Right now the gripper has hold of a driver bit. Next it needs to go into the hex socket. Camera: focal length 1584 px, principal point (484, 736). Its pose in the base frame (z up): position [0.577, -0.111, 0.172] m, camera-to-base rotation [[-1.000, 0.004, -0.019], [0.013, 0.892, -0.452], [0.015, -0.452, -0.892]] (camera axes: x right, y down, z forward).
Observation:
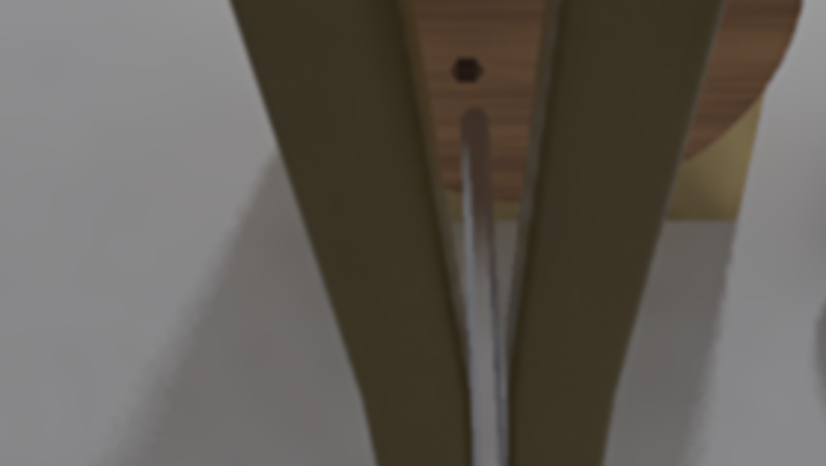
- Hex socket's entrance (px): (466, 70)
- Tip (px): (474, 116)
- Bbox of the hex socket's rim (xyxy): [450, 58, 483, 83]
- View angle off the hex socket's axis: 40°
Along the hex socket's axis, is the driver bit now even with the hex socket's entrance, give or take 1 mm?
No
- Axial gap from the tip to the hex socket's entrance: 7 mm
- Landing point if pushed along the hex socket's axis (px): (473, 70)
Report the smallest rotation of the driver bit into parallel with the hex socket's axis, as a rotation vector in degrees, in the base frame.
[0, 0, -1]
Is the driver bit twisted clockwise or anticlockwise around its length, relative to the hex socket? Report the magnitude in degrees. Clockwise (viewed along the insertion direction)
Unclear from this view: probably between 9° clockwise and 22° anticlockwise. I'd look again from closer, or from another side.
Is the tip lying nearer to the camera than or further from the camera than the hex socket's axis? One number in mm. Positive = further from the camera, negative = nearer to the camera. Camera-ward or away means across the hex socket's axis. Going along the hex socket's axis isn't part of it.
0
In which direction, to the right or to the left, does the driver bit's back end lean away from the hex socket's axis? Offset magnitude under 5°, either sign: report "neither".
neither
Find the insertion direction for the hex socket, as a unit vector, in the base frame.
[0.00, -1.00, 0.00]
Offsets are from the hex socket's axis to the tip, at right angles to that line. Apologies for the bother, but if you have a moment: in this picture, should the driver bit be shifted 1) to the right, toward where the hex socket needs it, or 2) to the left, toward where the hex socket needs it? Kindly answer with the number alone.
2
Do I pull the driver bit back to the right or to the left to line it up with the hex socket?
left
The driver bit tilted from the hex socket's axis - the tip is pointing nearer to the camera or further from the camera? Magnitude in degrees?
0°
